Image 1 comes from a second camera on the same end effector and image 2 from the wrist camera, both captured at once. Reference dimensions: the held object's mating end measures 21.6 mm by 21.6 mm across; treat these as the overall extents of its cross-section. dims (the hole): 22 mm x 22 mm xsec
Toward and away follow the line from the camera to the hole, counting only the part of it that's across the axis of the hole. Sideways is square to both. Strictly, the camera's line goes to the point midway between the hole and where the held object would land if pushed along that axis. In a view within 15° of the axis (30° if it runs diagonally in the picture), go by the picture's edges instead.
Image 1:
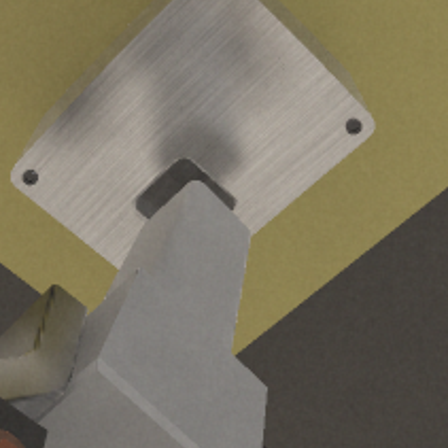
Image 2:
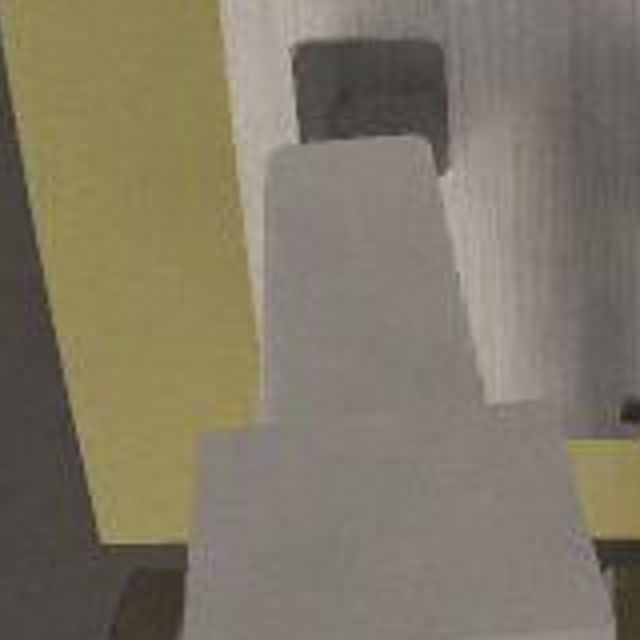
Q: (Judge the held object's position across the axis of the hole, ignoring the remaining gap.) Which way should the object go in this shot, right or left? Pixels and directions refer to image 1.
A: It should go left.
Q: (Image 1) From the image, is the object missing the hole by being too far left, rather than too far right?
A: No
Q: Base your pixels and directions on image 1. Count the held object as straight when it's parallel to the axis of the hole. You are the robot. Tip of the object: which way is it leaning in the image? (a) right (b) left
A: a
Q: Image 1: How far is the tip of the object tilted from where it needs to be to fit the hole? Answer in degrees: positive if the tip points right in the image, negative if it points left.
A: +6°
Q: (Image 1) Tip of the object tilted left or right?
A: Right
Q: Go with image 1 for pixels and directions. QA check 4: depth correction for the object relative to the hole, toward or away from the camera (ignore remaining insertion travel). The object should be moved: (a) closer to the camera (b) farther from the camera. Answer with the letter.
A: b
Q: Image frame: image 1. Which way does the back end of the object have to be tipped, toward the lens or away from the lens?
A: Away from the lens
